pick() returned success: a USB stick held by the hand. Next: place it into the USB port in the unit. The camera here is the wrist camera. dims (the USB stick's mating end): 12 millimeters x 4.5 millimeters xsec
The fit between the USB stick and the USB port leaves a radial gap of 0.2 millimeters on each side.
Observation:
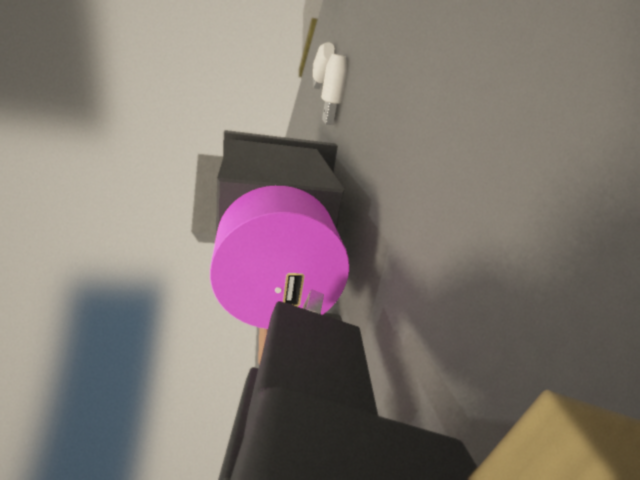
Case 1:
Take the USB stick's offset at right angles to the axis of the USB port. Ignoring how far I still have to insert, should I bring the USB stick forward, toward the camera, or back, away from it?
I should bring it forward.
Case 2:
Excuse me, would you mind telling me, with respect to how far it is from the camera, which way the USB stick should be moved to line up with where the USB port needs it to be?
Nearer the camera
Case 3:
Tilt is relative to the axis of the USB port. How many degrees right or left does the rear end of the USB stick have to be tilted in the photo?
16° right.
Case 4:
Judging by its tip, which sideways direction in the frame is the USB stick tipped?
Right
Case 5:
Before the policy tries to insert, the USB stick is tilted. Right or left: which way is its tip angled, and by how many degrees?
Right, 16 degrees
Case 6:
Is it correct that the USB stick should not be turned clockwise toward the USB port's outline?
Yes
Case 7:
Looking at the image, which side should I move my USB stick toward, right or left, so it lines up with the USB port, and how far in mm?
Left, 4.9 mm
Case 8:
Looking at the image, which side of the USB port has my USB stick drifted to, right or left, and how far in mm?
Right, 4.9 mm
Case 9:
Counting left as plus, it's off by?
-4.9 mm
